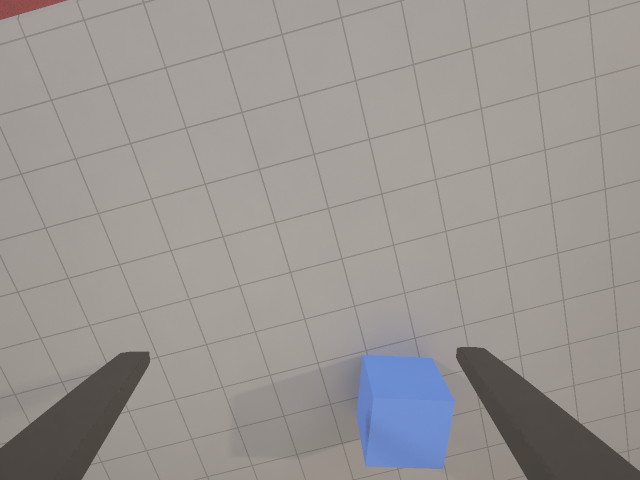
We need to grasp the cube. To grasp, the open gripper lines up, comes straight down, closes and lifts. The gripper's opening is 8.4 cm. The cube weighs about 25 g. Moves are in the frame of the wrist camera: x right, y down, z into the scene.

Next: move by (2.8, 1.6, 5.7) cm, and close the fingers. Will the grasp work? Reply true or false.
false

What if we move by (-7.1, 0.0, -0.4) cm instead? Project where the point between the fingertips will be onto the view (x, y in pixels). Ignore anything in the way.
(36, 358)

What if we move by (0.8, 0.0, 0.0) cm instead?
(333, 354)

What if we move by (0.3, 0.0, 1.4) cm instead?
(315, 342)

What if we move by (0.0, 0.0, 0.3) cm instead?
(305, 352)

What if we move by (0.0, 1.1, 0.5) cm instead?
(305, 388)

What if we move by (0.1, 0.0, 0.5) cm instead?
(309, 350)

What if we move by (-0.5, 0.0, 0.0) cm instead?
(285, 354)
